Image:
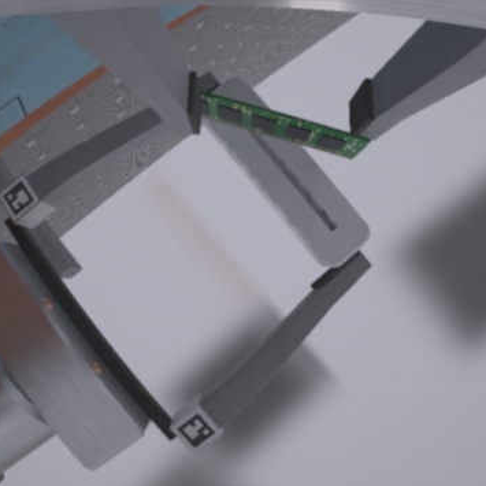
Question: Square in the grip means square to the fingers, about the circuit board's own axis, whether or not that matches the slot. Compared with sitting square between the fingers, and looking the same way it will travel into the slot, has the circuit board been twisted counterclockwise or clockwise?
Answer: clockwise
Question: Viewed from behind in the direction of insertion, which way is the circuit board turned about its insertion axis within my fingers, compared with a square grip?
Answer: Clockwise
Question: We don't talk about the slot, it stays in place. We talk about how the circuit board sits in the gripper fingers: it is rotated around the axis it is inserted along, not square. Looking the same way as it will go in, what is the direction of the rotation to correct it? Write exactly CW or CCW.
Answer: CCW
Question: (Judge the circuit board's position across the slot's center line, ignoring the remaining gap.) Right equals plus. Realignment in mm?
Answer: 4.9 mm
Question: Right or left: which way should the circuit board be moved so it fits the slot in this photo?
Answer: right
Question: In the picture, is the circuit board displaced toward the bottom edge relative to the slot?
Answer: No
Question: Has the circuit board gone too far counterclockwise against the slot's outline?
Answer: Yes
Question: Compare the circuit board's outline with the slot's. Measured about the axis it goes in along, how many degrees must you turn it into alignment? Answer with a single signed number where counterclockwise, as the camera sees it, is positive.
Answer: -35 degrees
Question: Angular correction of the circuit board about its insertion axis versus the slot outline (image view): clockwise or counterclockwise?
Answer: clockwise
